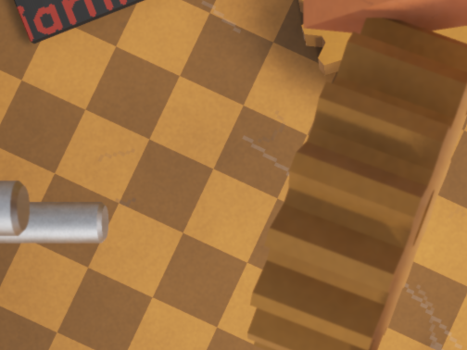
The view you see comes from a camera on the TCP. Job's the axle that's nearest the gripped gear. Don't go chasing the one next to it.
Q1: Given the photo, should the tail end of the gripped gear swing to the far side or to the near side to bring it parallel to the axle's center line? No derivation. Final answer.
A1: Far side

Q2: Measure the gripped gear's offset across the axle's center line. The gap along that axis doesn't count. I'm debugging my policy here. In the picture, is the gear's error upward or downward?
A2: Upward

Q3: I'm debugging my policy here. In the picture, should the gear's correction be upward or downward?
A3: Downward

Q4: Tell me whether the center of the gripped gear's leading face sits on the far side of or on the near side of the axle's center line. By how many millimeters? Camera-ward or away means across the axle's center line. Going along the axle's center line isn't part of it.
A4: 0.3 mm to the far side

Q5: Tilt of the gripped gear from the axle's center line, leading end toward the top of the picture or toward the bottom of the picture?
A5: Up

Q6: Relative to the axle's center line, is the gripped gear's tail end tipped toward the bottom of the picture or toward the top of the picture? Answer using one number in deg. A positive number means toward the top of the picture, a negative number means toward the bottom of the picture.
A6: -20

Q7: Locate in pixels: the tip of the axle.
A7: [23, 208]

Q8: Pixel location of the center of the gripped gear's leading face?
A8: [317, 178]

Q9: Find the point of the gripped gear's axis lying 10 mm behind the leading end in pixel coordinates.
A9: [413, 214]

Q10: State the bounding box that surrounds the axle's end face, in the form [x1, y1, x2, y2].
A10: [17, 185, 29, 230]

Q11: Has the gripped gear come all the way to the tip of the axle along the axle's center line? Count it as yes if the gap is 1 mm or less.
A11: No

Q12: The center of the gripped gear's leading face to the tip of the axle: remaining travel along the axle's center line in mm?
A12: 28.5 mm

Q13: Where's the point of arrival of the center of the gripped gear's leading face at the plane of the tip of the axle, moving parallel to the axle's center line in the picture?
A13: [24, 178]

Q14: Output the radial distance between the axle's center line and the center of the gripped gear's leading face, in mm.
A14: 2.9
